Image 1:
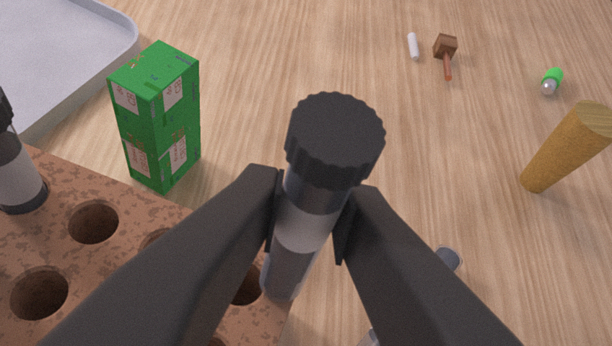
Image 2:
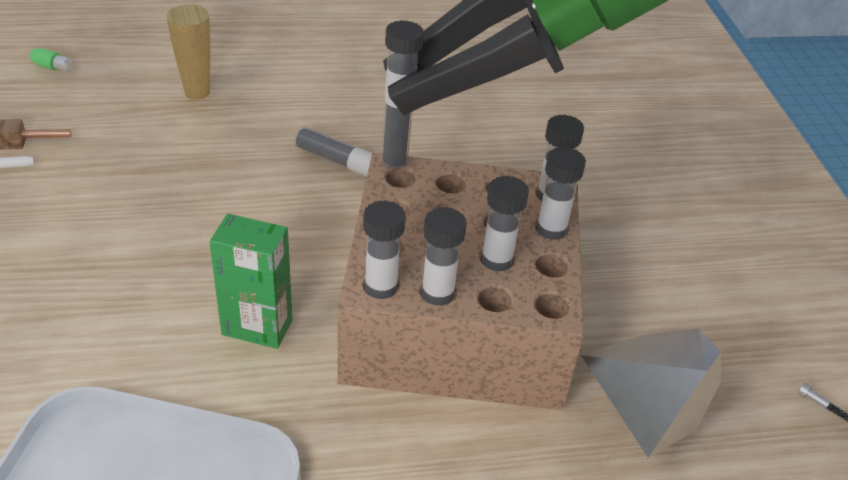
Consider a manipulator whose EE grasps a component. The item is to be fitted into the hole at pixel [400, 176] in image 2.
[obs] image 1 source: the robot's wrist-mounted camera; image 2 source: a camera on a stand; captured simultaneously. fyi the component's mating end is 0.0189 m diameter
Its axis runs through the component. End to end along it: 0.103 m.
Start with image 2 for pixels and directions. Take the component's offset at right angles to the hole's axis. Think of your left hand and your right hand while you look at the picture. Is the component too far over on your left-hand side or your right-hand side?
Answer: It's too far over on the left-hand side.
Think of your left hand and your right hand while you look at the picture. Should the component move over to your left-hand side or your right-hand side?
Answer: It should move over to the right-hand side.
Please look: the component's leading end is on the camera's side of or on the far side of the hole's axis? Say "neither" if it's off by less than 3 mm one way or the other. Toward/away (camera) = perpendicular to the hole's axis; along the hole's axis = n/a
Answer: far side
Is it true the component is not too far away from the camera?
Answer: No
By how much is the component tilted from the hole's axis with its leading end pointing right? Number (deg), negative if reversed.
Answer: -1
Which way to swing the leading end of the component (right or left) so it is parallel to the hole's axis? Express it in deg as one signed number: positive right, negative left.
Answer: +1
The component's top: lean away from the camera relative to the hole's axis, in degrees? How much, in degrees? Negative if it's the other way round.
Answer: 0
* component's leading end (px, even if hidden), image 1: (281, 281)
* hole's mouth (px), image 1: (240, 281)
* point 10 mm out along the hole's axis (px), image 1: (242, 272)
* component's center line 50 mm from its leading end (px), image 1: (301, 228)
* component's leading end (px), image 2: (394, 160)
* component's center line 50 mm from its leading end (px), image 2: (399, 100)
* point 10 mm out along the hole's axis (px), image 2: (401, 165)
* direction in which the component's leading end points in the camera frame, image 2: [-0.09, 0.73, 0.68]
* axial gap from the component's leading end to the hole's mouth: 0.4 mm
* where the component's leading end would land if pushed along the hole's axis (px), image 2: (394, 161)
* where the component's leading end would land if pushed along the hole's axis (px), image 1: (281, 281)
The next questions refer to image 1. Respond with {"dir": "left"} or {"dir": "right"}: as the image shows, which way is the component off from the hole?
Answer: {"dir": "right"}
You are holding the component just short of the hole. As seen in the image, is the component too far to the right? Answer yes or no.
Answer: Yes
